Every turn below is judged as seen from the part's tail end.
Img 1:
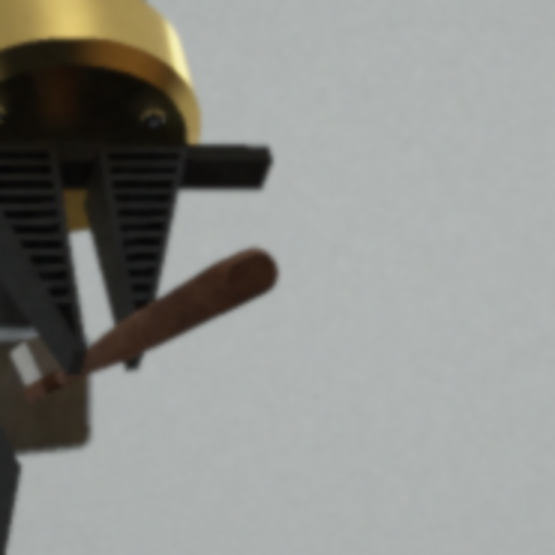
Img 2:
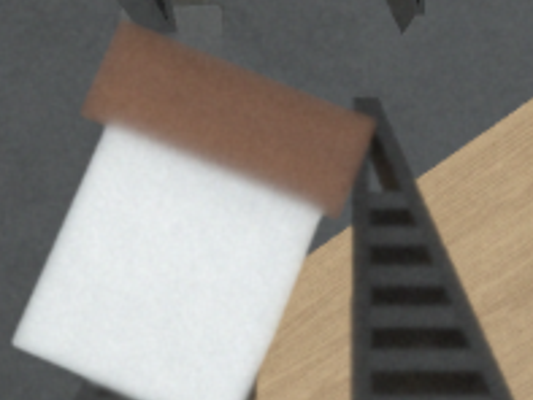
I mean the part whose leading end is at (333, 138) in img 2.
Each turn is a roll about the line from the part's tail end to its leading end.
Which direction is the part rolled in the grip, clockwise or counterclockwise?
Clockwise
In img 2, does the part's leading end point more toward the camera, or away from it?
Away
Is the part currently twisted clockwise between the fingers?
Yes
